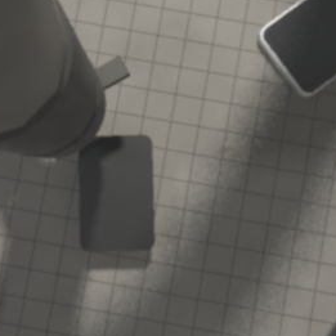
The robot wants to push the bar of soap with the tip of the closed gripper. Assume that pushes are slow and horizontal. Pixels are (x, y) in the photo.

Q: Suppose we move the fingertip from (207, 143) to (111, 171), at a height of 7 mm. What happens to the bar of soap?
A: It slides, and turns counterclockwise by about 35° (seen from above).
